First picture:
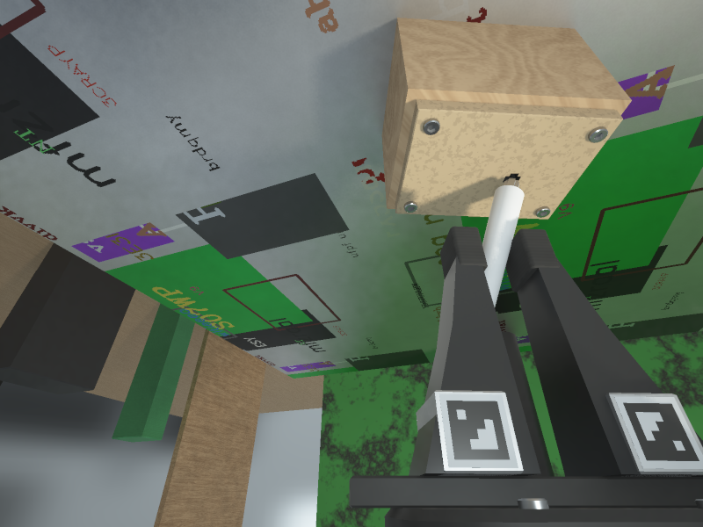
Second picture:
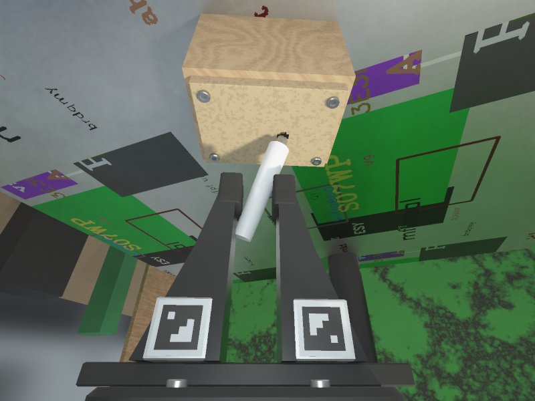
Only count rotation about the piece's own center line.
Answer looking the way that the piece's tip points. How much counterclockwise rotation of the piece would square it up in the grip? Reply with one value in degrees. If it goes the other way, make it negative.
-25
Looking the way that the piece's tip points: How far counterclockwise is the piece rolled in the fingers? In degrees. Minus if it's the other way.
25
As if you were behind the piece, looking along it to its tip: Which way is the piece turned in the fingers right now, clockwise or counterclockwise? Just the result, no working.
Counterclockwise
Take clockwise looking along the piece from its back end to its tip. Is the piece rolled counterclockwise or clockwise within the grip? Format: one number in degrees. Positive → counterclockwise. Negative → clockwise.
25
